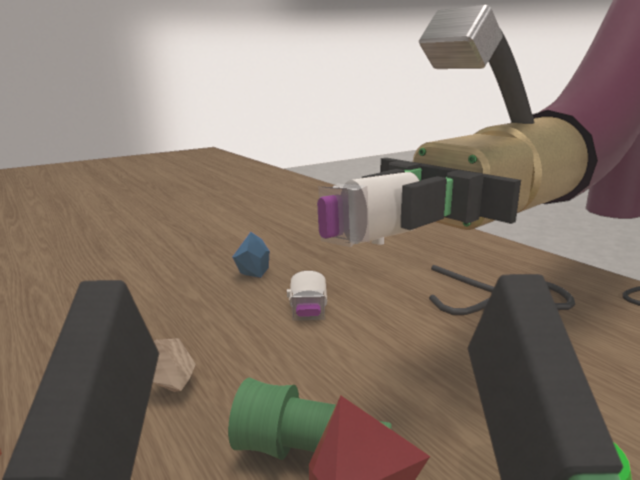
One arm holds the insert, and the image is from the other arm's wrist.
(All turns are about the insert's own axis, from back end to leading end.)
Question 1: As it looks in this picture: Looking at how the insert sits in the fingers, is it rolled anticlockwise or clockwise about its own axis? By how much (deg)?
7° anticlockwise

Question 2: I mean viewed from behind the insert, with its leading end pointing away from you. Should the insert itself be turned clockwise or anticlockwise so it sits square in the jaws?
Anticlockwise
